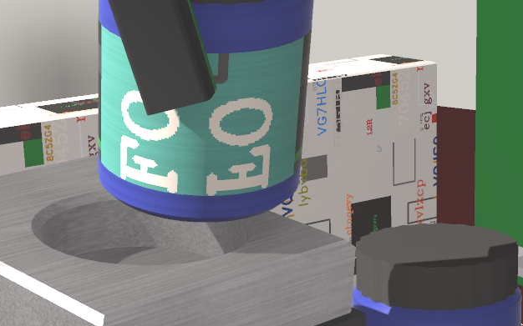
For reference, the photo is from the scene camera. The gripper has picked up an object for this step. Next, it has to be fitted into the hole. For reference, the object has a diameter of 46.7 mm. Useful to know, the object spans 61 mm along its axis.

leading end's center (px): x=198, y=181
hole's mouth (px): x=143, y=224
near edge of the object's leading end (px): x=199, y=222
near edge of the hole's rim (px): x=140, y=261
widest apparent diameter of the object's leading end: 183 px
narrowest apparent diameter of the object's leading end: 76 px
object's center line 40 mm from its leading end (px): x=205, y=15
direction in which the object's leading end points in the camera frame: [-0.03, 0.89, 0.46]
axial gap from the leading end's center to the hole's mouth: 9.3 mm
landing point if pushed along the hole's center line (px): x=197, y=218
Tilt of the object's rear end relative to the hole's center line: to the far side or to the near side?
near side
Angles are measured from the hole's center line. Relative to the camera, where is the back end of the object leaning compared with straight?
Toward the camera
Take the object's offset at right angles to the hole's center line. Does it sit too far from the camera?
Yes.
